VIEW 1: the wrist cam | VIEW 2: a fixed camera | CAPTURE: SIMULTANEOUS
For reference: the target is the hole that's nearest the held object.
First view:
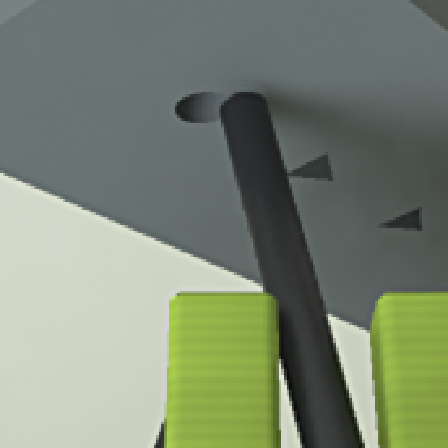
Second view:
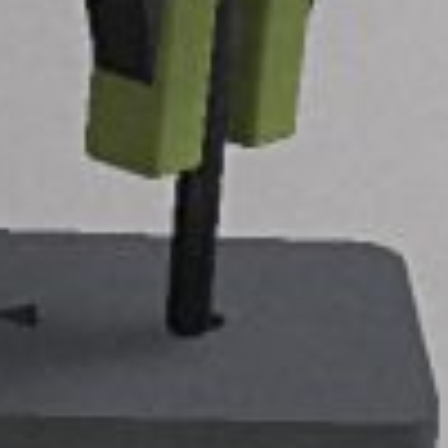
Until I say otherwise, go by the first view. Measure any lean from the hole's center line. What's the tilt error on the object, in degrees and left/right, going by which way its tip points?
6° left
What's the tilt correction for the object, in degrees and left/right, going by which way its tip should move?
6° right
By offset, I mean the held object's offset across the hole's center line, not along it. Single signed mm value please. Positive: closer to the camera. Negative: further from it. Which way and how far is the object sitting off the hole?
1.0
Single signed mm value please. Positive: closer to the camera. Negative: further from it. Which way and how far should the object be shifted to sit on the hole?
-1.0
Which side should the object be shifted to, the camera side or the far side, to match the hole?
The far side, 1.0 mm.
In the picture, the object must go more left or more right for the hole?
More left
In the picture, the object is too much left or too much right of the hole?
Too much right
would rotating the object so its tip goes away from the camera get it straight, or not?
no
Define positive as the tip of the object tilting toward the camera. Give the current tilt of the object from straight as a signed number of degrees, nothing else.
-7
